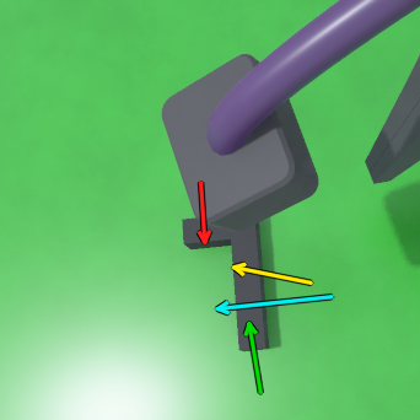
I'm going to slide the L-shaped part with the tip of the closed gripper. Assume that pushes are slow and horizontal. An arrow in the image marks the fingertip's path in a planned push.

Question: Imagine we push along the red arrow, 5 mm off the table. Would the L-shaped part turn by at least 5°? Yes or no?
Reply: Yes
